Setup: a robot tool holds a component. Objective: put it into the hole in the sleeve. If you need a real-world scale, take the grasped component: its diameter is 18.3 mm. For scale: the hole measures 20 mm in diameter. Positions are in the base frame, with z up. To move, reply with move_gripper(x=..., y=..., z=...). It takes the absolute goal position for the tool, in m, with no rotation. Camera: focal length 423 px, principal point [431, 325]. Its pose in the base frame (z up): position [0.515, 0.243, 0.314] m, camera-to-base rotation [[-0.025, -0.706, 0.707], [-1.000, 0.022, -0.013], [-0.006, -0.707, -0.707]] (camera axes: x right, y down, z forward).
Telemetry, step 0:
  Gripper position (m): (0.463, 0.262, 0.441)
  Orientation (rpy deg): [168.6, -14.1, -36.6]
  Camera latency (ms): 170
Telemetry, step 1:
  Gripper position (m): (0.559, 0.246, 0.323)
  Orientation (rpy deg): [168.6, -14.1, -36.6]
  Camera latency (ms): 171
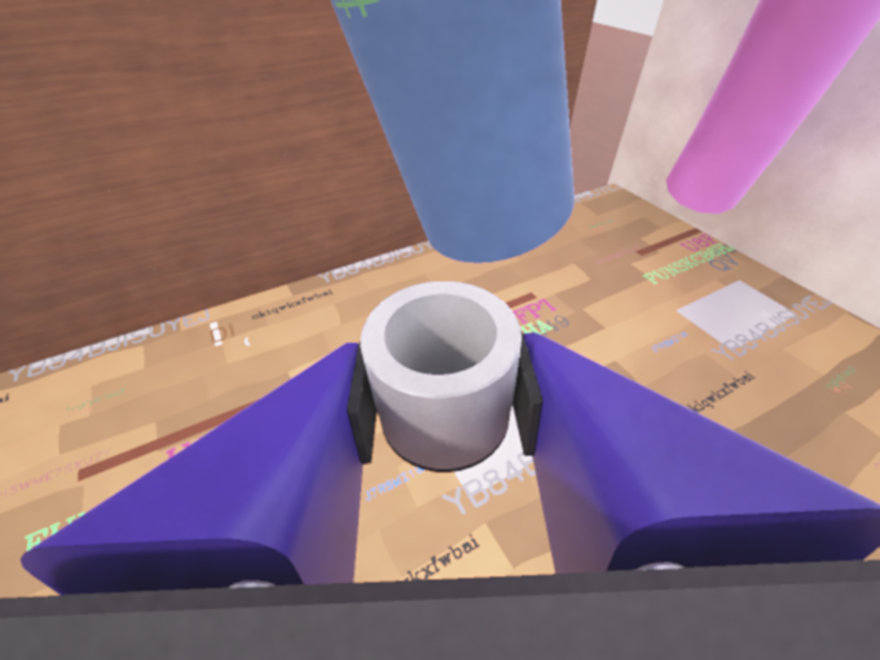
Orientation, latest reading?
[168.6, -14.1, -36.6]
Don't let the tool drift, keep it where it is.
move_gripper(x=0.559, y=0.246, z=0.323)
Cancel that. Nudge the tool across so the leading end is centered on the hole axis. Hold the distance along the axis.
move_gripper(x=0.565, y=0.254, z=0.323)
